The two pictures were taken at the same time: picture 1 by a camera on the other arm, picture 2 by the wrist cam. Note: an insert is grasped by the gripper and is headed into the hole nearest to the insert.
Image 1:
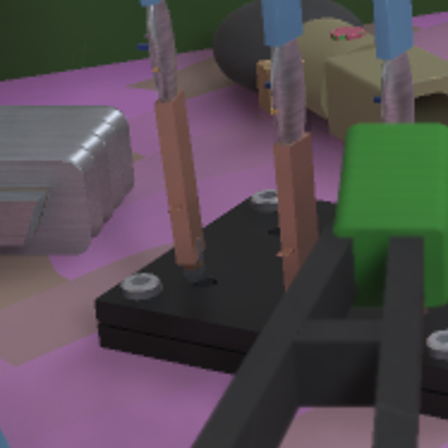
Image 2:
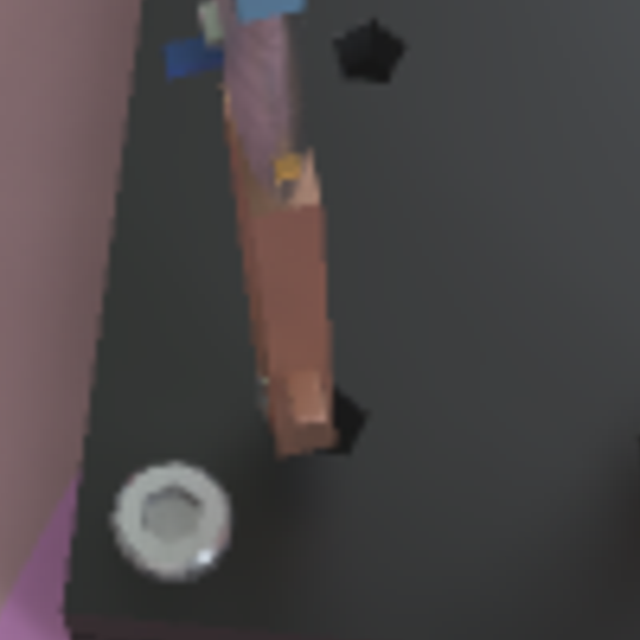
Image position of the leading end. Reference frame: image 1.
(194, 281)

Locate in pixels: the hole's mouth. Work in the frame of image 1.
(205, 282)

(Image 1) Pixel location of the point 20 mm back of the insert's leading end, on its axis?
(179, 169)

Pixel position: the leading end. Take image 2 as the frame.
(297, 428)

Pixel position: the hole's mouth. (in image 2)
(329, 422)

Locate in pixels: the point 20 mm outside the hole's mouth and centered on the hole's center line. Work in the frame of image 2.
(332, 259)

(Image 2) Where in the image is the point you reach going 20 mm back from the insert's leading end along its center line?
(282, 270)

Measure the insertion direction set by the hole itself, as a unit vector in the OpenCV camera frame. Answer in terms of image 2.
[0.03, 0.25, 0.97]

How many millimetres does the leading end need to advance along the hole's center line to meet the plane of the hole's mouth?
0.2 mm

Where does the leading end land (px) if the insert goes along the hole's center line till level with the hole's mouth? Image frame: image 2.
(297, 429)

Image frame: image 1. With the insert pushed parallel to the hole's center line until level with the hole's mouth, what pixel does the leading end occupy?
(194, 282)

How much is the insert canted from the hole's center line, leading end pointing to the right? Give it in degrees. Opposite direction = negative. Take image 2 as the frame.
+2

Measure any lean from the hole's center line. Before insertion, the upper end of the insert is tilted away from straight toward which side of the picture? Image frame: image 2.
Left

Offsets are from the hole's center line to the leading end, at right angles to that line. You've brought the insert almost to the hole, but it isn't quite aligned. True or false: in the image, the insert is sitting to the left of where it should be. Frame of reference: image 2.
True

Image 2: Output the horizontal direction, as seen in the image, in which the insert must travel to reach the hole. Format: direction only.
right

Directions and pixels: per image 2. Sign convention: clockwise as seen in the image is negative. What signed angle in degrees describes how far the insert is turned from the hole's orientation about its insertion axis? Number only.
18

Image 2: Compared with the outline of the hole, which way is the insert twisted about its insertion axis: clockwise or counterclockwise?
It's twisted counterclockwise.

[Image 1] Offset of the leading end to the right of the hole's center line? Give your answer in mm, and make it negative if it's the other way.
-1.7

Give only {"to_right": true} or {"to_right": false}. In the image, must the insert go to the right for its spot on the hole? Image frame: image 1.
{"to_right": true}
